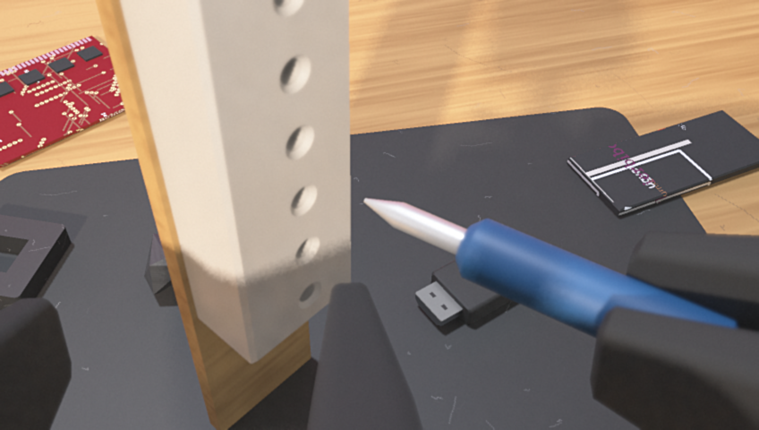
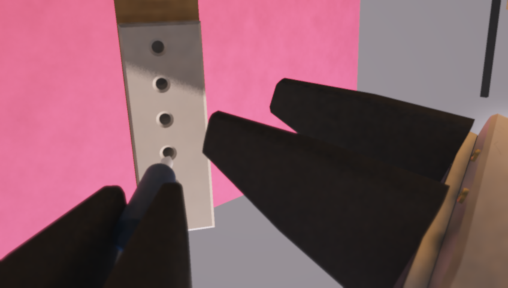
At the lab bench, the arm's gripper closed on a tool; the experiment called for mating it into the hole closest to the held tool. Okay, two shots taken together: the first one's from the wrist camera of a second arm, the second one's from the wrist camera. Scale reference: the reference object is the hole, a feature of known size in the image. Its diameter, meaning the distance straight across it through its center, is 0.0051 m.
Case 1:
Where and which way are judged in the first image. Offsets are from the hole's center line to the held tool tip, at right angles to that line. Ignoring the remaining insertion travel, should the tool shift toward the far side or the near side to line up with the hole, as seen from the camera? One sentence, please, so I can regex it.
It should shift toward the near side.
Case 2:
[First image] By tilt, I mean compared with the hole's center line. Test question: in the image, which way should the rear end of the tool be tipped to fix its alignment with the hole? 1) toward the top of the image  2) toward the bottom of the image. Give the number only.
2
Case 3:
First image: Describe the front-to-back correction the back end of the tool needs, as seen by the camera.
Leaning toward the camera
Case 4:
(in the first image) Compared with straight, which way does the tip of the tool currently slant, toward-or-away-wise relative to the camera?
Toward the camera
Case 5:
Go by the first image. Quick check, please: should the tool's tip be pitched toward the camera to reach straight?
No
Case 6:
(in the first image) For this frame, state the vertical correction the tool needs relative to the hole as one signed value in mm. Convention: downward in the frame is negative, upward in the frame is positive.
+2.4 mm
